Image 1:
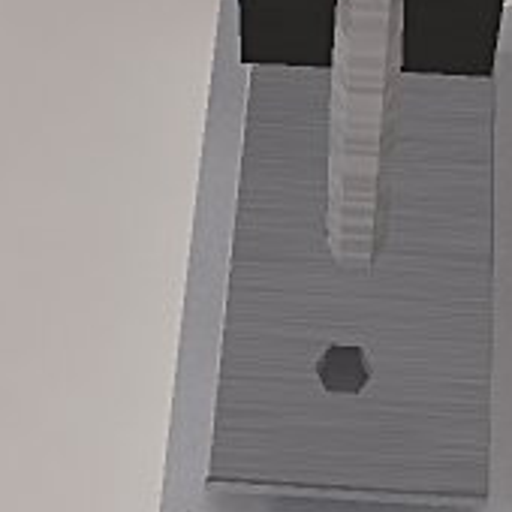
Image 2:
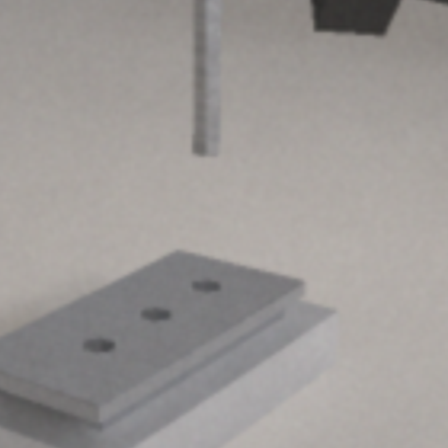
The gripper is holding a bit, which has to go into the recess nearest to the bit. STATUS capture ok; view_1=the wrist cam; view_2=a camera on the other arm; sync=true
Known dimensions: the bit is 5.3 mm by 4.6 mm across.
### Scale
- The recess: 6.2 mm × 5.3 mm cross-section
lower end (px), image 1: (356, 245)
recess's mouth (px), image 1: (344, 369)
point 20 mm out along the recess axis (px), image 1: (350, 275)
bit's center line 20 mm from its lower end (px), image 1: (363, 117)
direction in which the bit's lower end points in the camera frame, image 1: [0.00, 0.50, 0.87]
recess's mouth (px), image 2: (206, 286)
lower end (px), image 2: (206, 153)
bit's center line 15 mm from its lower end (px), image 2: (207, 68)
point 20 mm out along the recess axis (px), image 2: (208, 178)
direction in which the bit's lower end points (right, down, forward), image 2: [0.04, 0.96, 0.29]
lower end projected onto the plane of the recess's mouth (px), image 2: (203, 286)
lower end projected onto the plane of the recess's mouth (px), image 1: (347, 365)
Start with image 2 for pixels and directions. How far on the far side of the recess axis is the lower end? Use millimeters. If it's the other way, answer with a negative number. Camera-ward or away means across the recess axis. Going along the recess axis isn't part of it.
-0.2
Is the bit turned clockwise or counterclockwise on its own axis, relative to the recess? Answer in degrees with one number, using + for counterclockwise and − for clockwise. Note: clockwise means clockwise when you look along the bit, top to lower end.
0
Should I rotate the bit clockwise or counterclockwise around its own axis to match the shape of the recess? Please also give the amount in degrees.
0°
